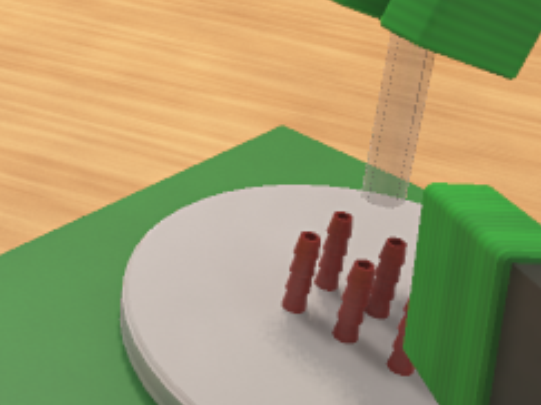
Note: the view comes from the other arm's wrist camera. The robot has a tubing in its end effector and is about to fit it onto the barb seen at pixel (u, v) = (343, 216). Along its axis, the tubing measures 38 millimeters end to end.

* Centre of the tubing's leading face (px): (382, 198)
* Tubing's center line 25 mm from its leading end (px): (412, 48)
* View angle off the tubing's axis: 66 degrees
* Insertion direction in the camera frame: [-0.10, 0.86, 0.49]
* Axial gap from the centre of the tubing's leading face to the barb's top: 2 mm
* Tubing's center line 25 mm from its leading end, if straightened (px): (422, 53)
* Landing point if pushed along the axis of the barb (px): (379, 208)

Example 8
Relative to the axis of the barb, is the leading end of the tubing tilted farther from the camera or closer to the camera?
Closer

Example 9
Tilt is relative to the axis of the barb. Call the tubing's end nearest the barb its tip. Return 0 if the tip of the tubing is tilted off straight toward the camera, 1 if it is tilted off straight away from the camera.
0

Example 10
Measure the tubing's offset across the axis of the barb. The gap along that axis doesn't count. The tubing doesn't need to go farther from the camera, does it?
No, it doesn't.

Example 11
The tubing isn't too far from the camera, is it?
Yes, it is.

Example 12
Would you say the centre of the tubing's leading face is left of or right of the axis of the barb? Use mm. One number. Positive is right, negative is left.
5

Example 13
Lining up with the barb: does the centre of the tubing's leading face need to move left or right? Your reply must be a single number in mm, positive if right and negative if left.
-5

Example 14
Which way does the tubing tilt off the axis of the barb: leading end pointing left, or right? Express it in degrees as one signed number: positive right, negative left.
4

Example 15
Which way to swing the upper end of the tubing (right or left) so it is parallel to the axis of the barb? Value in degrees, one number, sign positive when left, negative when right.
-4
